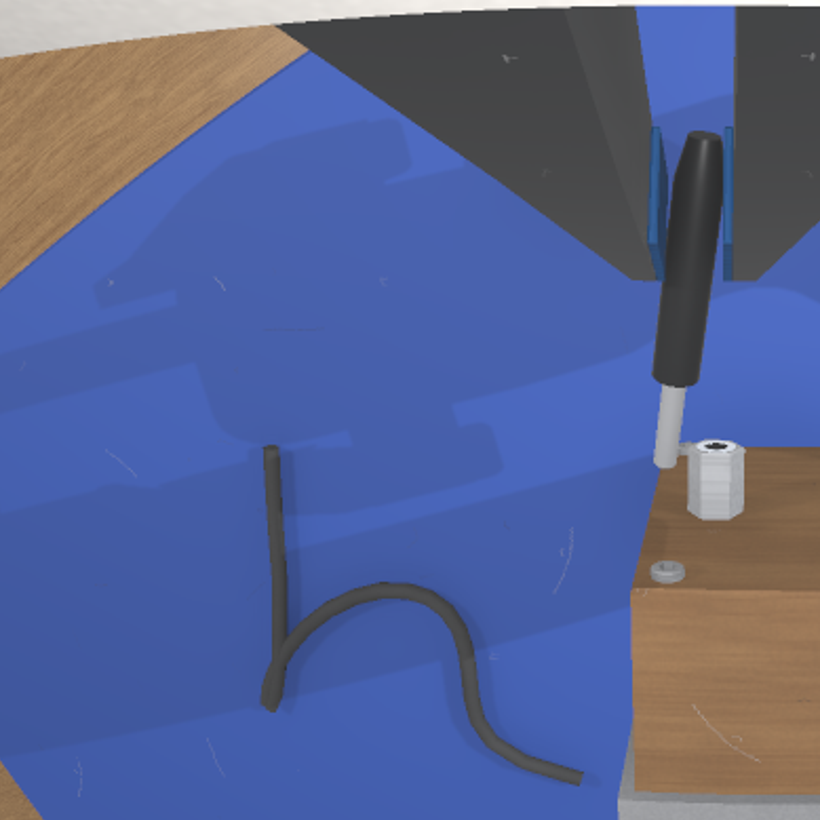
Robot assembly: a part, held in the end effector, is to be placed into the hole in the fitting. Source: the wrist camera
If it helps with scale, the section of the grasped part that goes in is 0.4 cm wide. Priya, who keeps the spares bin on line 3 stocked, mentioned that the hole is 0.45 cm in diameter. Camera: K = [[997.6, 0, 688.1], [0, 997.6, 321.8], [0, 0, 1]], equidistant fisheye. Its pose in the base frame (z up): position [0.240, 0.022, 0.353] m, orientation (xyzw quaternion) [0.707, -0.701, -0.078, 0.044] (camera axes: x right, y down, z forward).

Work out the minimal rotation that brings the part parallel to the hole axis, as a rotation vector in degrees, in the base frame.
[0, 16, 7]
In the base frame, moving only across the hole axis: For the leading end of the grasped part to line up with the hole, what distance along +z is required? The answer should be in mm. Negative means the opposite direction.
-13
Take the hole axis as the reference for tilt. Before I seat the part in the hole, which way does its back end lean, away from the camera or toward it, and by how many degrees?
Toward the camera, by 16 degrees.
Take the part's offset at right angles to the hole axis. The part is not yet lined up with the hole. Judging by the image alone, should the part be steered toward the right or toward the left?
Toward the right
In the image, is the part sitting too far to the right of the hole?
No
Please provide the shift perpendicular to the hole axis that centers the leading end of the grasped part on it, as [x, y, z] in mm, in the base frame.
[0.0, -8.8, -13.4]
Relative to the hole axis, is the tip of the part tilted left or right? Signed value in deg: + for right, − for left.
-6
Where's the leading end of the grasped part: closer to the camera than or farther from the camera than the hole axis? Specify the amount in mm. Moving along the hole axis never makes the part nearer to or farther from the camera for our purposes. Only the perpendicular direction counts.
13 mm closer
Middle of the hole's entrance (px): [716, 446]
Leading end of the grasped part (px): [664, 464]
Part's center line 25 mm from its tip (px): [680, 338]
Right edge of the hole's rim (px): [728, 446]
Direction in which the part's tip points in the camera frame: [-0.11, 0.89, 0.43]
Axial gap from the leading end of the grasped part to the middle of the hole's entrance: 1 mm
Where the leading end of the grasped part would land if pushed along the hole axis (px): [664, 467]
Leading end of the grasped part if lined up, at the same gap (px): [716, 443]
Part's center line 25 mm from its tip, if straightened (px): [664, 324]
